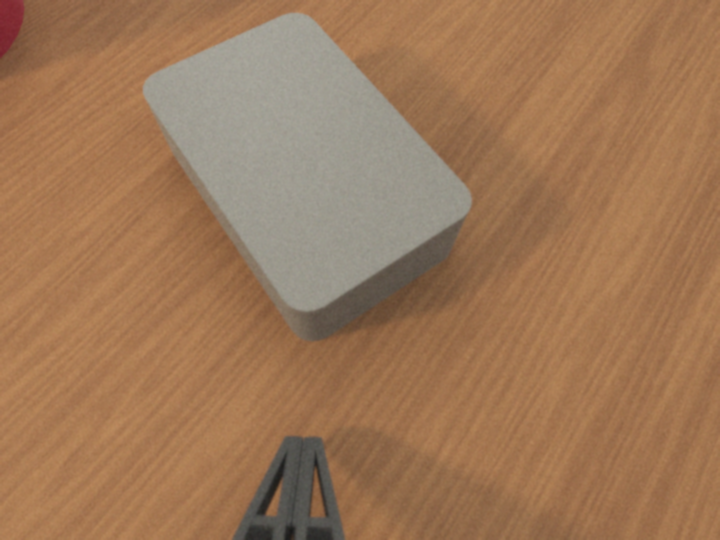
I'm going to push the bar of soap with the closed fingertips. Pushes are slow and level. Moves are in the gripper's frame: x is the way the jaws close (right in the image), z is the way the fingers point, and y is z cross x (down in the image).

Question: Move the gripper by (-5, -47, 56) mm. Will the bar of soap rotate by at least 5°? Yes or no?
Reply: No
